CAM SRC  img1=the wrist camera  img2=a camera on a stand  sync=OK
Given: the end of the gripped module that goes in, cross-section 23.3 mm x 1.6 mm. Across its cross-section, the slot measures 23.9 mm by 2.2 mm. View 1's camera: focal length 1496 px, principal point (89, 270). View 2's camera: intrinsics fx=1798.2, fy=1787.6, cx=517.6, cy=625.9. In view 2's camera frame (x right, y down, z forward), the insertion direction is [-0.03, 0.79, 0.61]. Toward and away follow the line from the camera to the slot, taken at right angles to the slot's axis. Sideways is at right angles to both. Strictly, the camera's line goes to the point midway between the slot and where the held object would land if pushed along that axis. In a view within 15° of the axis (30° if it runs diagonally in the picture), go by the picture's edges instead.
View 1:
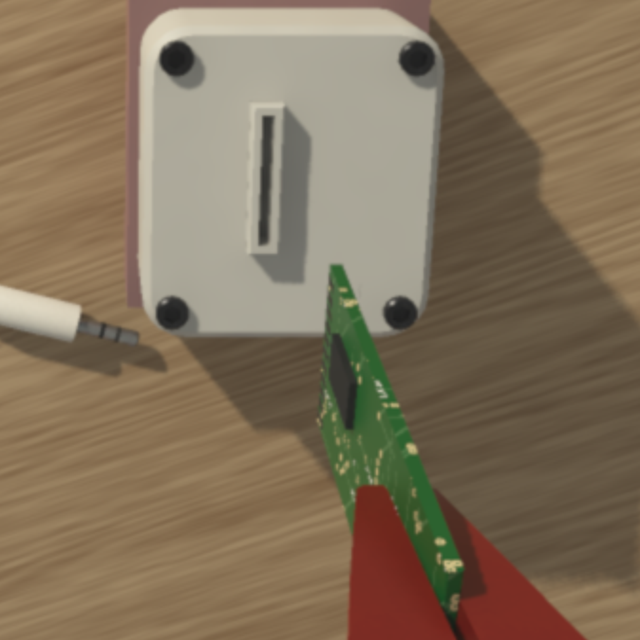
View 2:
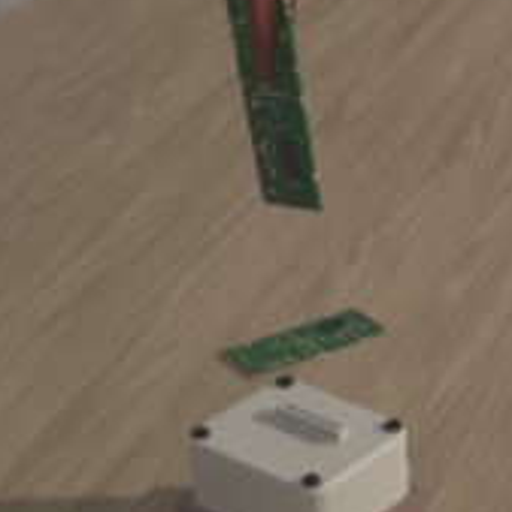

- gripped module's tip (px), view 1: (329, 343)
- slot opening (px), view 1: (266, 181)
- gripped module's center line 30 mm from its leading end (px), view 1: (372, 469)
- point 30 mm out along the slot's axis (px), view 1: (287, 227)
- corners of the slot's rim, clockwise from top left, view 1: (262, 115), (275, 115), (270, 246), (257, 246)
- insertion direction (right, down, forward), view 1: [0.00, -0.30, 0.96]
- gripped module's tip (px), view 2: (293, 207)
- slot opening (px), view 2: (312, 415)
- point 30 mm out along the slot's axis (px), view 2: (308, 335)
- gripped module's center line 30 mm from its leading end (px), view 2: (276, 111)
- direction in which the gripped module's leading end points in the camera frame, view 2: [0.10, 0.83, 0.56]
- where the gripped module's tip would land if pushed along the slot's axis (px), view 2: (303, 412)
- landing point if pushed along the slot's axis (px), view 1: (265, 202)
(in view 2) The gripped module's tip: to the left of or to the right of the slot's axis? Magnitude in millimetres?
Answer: left, 3 mm
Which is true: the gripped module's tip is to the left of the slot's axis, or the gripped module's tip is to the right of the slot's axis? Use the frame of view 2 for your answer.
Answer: left
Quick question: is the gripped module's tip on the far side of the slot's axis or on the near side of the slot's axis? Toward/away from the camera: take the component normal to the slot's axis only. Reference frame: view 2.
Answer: far side
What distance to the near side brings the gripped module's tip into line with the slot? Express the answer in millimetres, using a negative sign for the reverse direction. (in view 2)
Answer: 2
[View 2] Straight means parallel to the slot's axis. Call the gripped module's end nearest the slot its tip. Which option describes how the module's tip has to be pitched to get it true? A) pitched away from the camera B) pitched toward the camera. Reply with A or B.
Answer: A
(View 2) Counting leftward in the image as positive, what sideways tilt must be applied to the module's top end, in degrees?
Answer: -7°
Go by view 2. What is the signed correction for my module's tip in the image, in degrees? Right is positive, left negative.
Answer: -7°
